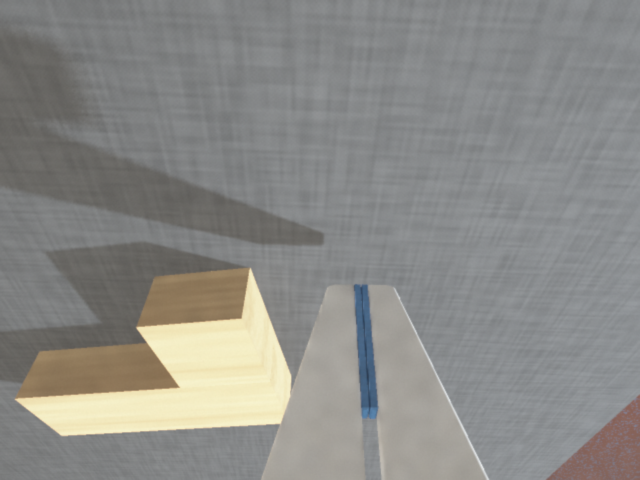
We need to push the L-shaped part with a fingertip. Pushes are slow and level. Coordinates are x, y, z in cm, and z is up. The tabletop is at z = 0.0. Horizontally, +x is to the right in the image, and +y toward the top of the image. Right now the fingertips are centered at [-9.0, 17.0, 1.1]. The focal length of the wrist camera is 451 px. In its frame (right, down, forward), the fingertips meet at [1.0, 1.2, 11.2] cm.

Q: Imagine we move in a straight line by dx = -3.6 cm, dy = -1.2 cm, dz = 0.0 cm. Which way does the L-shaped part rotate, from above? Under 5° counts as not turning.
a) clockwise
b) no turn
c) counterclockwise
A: c
